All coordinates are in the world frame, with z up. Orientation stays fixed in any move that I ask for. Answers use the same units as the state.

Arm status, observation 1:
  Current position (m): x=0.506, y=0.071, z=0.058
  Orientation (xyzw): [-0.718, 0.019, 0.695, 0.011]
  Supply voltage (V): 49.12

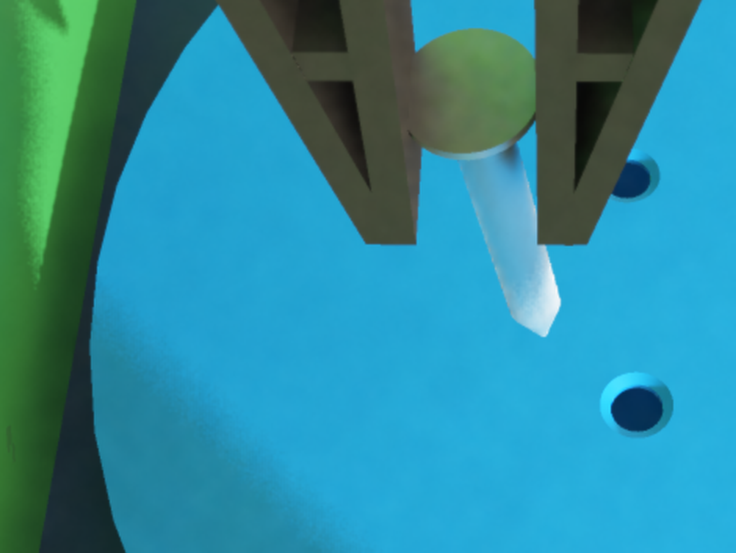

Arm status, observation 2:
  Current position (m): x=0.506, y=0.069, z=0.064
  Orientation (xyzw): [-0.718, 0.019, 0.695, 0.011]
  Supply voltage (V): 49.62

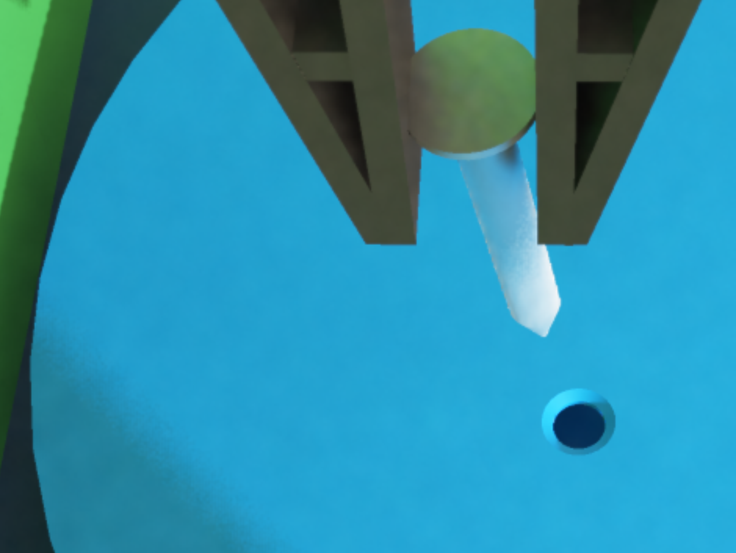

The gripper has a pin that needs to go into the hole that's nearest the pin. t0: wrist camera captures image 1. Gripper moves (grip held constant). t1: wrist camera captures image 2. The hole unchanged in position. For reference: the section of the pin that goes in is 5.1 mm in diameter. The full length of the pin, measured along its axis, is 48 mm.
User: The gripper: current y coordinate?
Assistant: 0.069 m

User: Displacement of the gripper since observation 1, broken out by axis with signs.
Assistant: x=0.000, y=-0.002, z=0.006
